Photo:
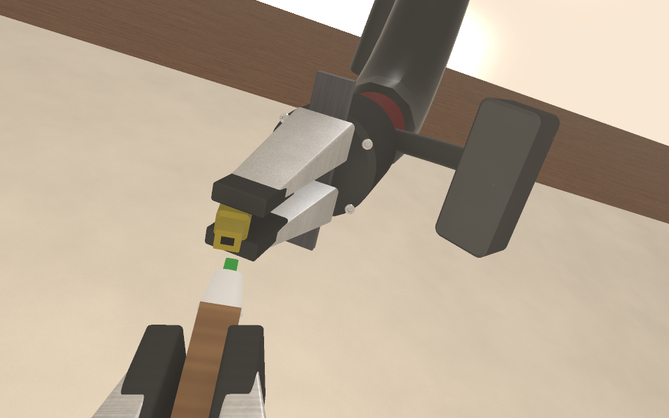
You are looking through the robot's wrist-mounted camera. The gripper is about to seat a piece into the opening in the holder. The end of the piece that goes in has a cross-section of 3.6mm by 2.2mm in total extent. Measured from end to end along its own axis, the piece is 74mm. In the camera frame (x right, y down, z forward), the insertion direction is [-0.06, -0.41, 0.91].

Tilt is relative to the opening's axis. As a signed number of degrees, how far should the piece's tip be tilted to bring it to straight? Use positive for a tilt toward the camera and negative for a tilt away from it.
+5°
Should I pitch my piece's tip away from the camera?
No.
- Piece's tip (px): (232, 260)
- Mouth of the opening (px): (227, 241)
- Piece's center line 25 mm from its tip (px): (221, 304)
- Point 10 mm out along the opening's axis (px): (222, 257)
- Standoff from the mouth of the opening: 10.8 mm
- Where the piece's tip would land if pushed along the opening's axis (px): (236, 243)
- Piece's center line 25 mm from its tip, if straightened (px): (219, 311)
